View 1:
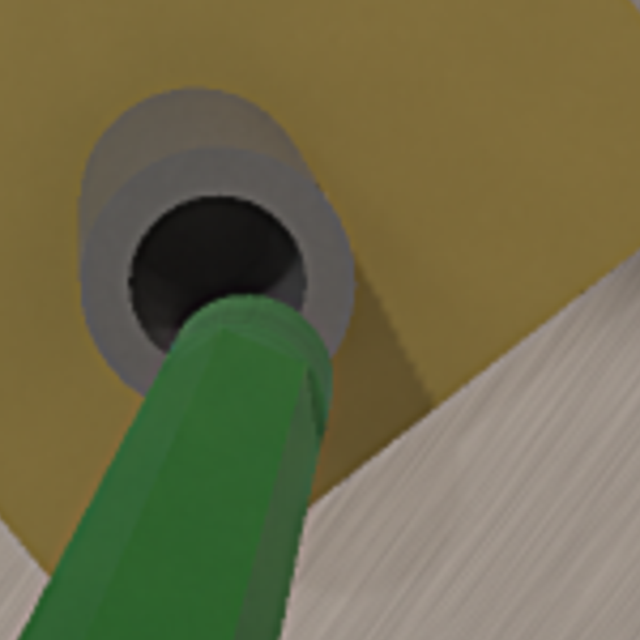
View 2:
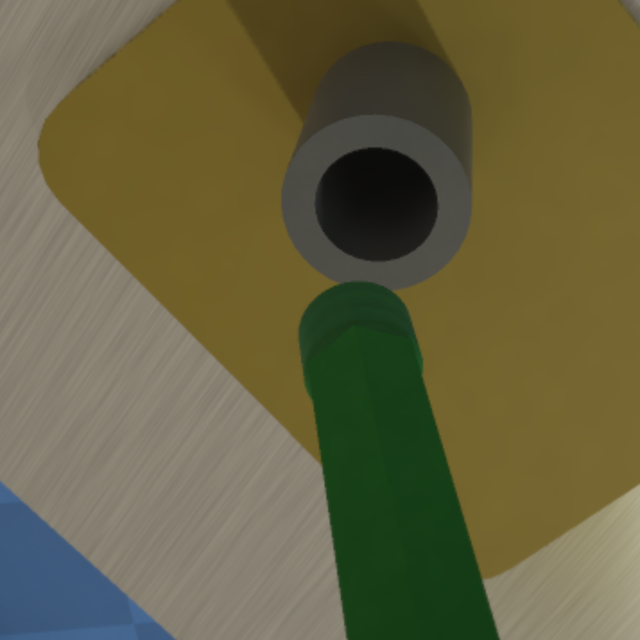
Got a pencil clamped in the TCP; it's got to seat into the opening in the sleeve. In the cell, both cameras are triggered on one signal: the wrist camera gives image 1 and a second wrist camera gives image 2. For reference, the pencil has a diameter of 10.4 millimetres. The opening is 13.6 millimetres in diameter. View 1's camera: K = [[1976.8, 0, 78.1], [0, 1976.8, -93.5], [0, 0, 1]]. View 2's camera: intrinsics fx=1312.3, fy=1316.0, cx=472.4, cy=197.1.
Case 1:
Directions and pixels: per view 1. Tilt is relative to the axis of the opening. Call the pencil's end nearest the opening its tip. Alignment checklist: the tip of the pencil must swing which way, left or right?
left

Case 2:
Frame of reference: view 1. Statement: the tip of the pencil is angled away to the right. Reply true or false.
true

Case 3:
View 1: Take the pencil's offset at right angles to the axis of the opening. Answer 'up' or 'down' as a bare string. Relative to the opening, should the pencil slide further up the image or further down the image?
down
